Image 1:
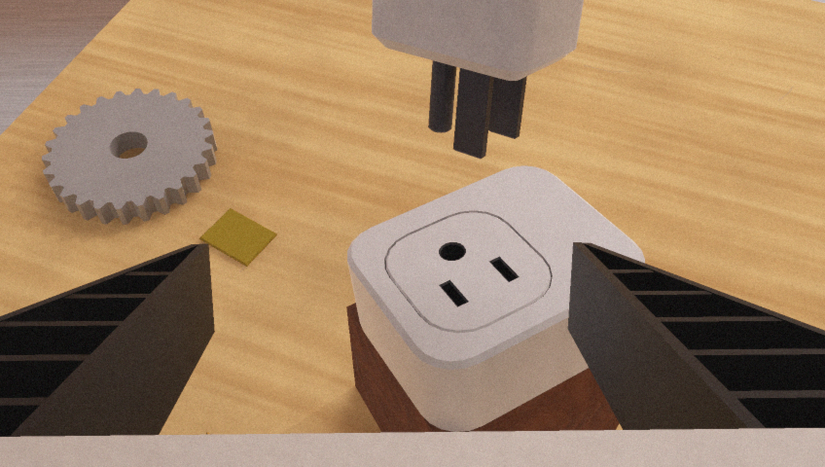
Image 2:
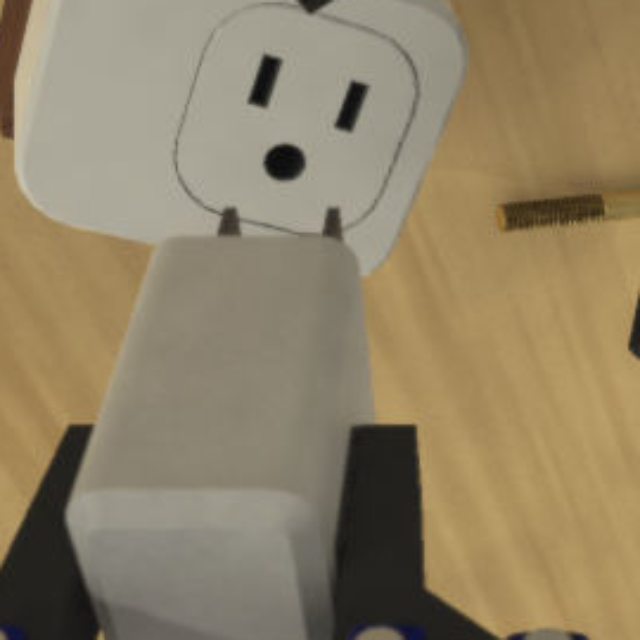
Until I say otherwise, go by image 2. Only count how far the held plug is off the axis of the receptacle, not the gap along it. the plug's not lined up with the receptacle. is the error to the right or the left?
to the left
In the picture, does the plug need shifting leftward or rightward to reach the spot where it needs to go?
It needs shifting rightward.
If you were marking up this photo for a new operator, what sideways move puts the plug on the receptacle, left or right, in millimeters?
Right, 5.7 mm
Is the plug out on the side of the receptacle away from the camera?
Yes
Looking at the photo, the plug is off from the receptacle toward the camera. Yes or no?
No
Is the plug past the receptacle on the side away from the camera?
Yes
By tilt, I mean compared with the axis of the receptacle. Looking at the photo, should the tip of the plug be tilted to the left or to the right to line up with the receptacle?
To the left.
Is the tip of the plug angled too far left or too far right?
Too far right
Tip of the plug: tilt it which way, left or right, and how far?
15.0° to the left
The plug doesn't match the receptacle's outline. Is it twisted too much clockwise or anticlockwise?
anticlockwise
